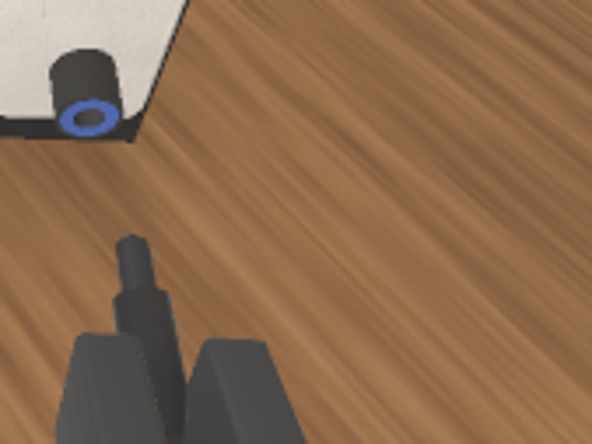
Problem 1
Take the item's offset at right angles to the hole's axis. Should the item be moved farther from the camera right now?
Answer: Yes
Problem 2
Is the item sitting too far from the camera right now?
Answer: No
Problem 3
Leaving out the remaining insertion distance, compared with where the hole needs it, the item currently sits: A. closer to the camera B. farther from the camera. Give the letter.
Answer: A
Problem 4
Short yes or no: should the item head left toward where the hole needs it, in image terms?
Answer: Yes
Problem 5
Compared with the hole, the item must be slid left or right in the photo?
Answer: Left
